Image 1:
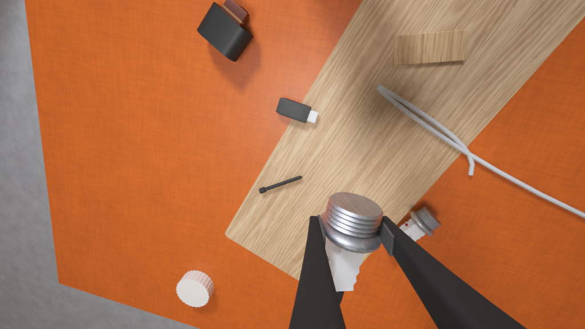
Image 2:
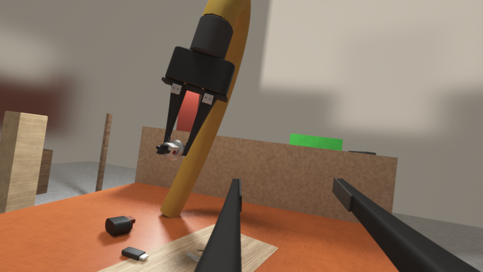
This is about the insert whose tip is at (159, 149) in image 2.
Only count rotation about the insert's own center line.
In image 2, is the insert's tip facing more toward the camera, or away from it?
toward

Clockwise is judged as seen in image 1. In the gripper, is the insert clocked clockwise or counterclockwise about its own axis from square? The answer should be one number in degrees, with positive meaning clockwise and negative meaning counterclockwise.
-14

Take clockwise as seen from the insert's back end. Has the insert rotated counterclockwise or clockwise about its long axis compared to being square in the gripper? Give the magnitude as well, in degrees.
counterclockwise, 14°
